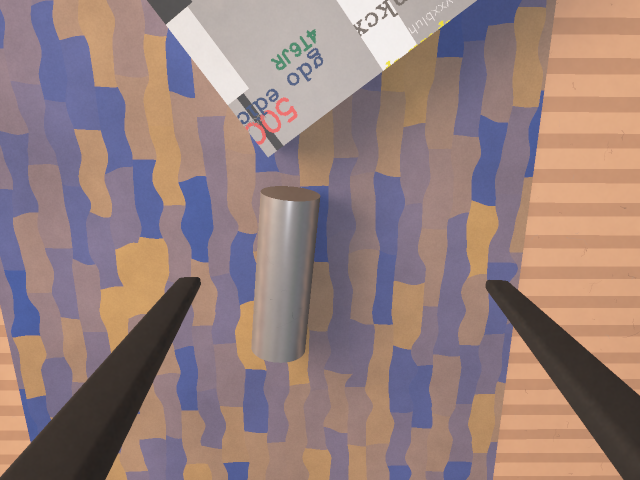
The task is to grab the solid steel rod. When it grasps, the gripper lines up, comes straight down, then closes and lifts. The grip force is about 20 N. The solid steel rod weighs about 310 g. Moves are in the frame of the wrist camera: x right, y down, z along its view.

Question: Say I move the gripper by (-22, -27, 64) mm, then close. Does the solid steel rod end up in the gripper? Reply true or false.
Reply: true

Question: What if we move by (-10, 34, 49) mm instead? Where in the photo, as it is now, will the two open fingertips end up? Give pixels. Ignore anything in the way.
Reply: (203, 354) and (424, 355)

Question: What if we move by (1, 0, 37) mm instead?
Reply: (226, 274) and (458, 276)

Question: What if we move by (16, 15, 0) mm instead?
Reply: (252, 330) and (536, 332)

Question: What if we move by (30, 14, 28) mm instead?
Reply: (298, 314) and (541, 316)

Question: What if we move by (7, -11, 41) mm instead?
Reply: (241, 245) and (470, 247)

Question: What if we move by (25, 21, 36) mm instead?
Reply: (285, 329) and (519, 331)

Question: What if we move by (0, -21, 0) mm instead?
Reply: (200, 216) and (485, 219)
